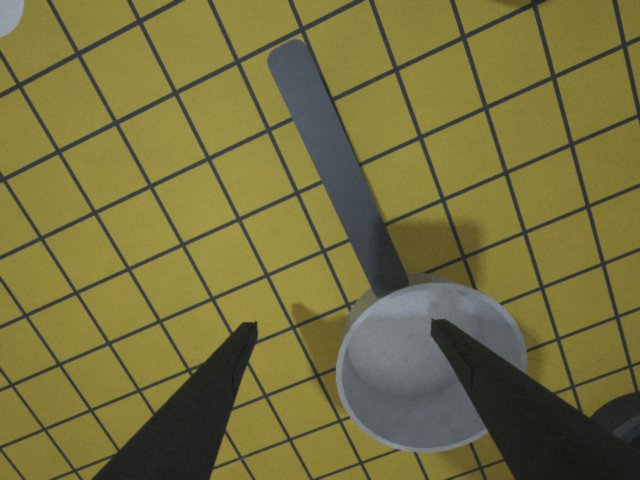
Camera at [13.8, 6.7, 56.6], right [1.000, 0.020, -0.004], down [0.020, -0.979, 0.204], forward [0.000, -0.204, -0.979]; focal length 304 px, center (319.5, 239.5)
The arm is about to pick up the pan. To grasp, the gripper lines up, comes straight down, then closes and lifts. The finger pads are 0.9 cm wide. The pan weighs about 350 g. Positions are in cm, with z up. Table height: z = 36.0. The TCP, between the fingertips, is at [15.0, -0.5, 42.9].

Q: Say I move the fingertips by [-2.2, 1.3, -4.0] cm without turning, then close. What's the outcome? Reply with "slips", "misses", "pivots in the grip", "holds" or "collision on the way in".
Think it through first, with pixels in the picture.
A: Open fingertips: [234, 276] and [374, 274]
Their height above the table: 2.9 cm
Way in: a finger hits the pan at [377, 284].
Answer: collision on the way in
